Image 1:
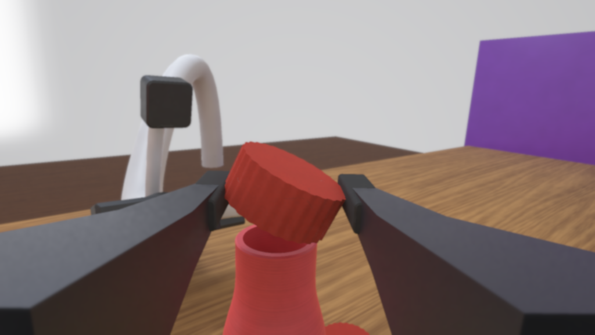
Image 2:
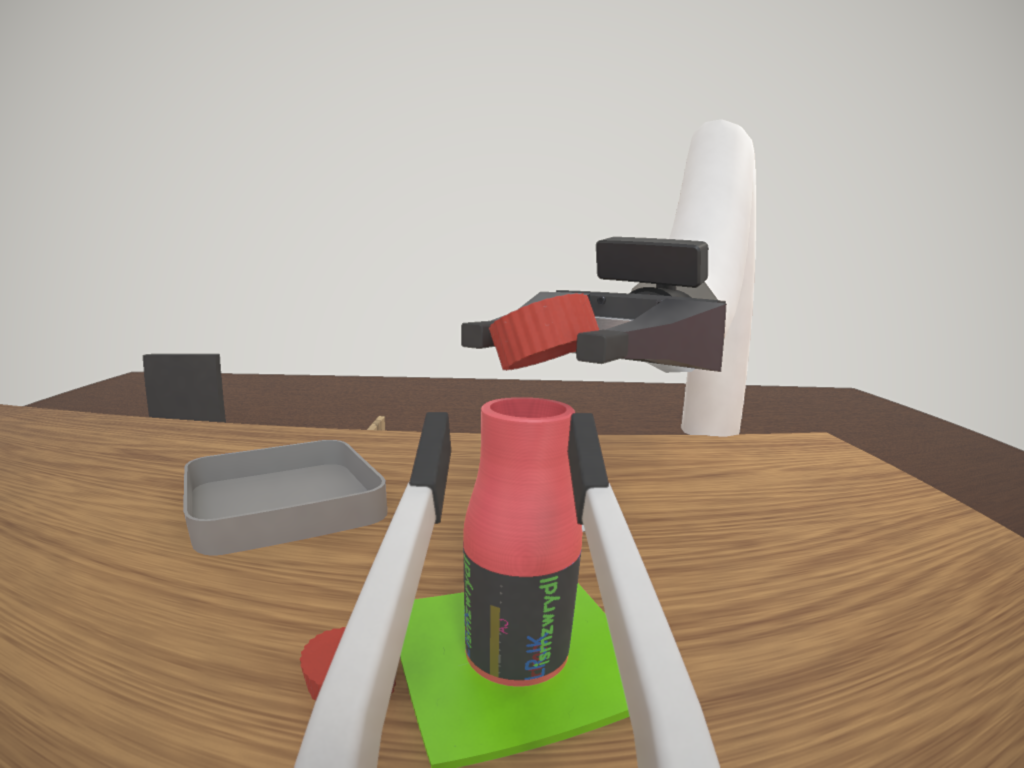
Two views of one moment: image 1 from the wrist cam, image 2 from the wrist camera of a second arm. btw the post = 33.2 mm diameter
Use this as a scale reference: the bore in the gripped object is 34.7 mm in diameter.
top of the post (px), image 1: (276, 237)
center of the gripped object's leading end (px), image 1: (274, 209)
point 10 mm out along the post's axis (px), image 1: (276, 213)
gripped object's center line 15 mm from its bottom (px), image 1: (294, 172)
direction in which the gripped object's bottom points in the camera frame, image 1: [-0.45, 0.86, 0.23]
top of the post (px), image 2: (528, 407)
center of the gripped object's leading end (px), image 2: (552, 354)
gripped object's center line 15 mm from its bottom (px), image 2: (539, 316)
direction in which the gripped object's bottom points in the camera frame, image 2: [0.30, 0.95, -0.08]
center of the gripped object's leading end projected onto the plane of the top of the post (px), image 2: (550, 400)
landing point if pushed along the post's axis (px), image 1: (274, 255)

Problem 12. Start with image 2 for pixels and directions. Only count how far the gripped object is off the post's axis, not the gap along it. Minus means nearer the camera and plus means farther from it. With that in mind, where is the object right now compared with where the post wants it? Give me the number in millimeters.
+13 mm

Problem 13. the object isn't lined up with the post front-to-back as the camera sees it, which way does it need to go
forward, toward the camera

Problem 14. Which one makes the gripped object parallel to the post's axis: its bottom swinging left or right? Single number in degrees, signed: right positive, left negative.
-20.3

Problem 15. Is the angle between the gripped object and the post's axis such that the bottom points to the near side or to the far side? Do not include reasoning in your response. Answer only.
near side

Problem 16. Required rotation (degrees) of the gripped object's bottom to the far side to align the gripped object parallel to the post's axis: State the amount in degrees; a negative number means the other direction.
15.1
